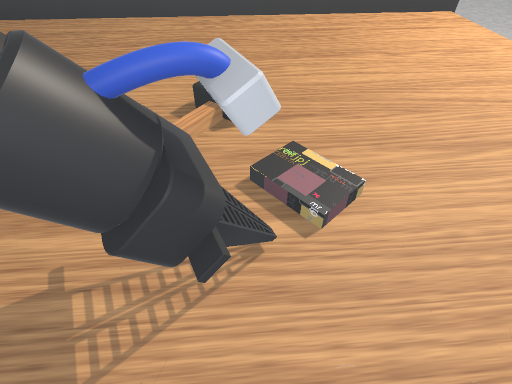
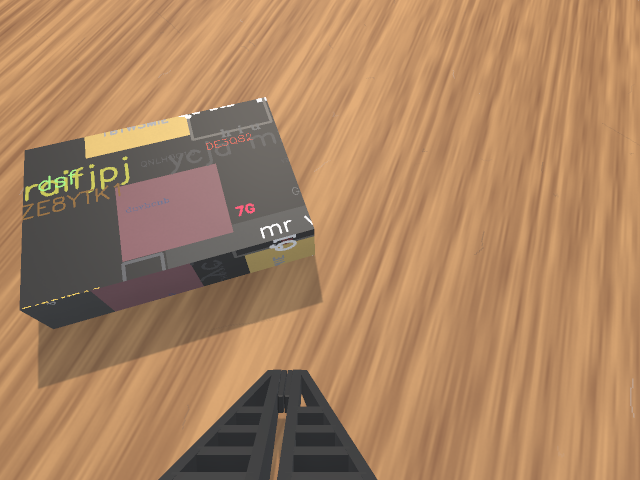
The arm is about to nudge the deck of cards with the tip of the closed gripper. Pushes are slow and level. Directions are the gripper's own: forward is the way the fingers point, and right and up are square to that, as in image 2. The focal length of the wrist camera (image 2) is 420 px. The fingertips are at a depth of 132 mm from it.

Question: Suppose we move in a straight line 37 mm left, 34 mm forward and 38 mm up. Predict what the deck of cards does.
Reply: It slides along with almost no turn.
